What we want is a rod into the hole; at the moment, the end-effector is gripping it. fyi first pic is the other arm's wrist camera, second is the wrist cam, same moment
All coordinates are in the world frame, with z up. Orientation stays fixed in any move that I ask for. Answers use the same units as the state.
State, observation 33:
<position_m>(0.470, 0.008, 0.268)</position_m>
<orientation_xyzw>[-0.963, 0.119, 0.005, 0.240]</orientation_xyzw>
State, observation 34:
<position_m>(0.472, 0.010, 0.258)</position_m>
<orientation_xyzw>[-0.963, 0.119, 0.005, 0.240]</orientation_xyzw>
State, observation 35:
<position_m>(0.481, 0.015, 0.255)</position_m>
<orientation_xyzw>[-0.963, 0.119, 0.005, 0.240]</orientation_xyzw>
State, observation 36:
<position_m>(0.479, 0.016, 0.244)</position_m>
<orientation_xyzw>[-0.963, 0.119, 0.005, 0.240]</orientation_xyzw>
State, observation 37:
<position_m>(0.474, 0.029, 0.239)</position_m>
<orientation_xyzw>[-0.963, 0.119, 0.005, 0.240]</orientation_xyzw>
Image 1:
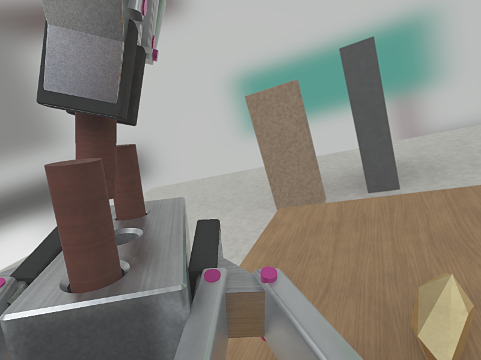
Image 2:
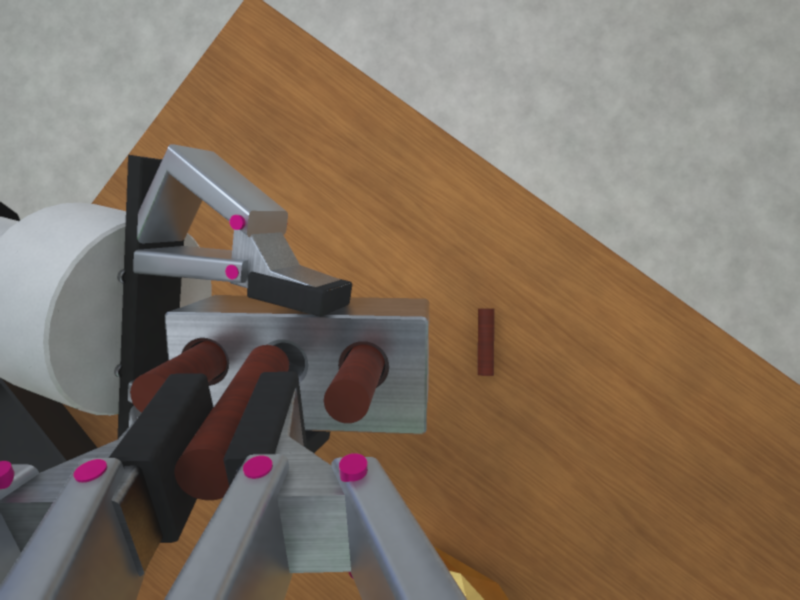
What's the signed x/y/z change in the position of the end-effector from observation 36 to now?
(-0.005, 0.013, -0.005)
